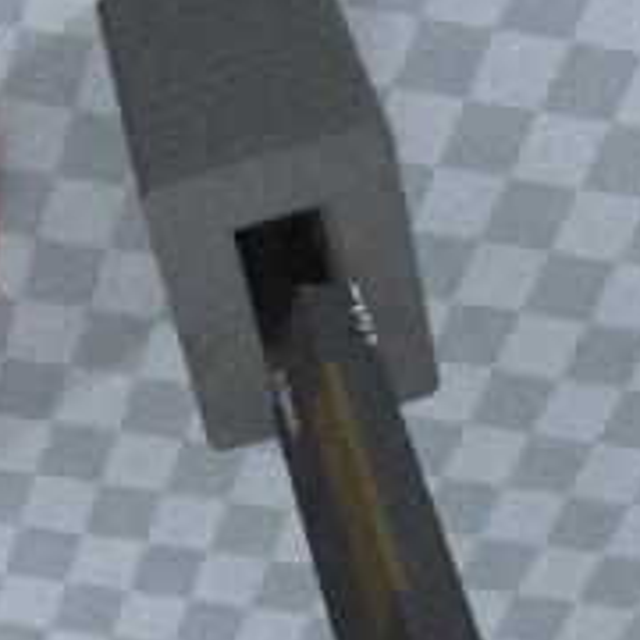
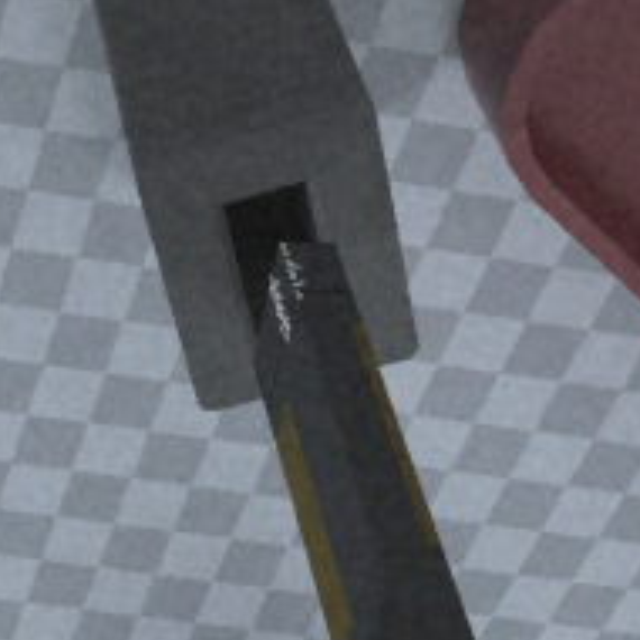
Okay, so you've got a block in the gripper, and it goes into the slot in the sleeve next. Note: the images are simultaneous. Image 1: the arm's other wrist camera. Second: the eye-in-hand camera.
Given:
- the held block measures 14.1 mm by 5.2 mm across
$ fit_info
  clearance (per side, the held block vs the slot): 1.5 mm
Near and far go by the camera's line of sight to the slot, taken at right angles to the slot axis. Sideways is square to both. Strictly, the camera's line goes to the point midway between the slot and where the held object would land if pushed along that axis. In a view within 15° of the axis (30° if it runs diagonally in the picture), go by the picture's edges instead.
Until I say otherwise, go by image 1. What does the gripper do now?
Turn the block 21 deg counterclockwise, as seen from its rear end. Then slide it straight in.
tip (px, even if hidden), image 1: (311, 345)
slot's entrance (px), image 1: (295, 297)
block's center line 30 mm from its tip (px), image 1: (376, 553)
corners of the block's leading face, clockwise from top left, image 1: (303, 286), (345, 287), (319, 401), (279, 400)
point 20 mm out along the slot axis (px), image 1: (335, 423)
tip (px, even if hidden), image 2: (291, 299)
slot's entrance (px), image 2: (281, 267)
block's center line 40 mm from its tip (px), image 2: (381, 586)
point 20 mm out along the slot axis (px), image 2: (321, 391)
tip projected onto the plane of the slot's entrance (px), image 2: (278, 259)
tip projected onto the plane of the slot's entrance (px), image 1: (298, 305)
